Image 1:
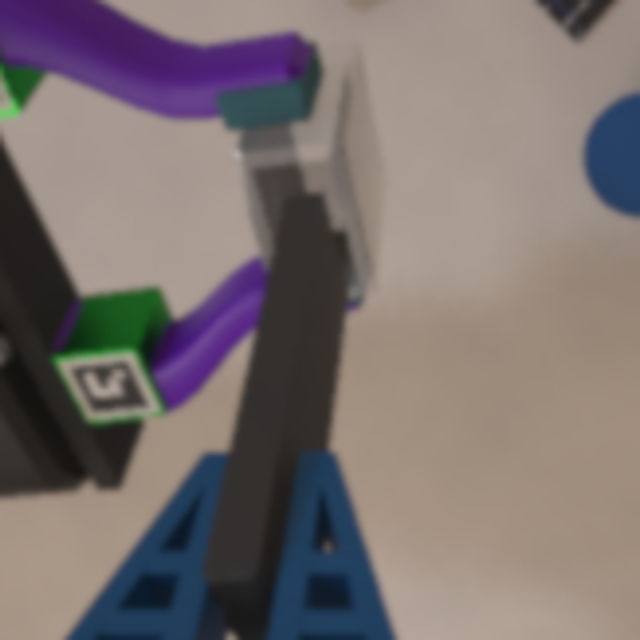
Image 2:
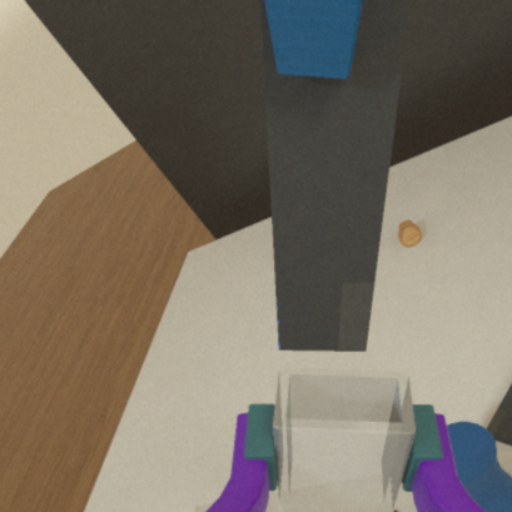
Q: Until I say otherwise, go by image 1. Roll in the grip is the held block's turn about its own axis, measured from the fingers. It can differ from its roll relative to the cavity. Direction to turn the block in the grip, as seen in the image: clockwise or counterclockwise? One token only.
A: clockwise
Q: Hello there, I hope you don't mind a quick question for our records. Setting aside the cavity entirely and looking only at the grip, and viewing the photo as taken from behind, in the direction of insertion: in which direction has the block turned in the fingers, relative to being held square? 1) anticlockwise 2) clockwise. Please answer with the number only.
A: 1
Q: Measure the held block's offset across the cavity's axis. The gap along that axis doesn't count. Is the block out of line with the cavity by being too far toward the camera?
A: Yes
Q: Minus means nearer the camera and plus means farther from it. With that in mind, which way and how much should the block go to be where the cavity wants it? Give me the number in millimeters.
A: +6.3 mm
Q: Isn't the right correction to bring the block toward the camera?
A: No
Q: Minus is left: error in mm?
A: 2.1 mm
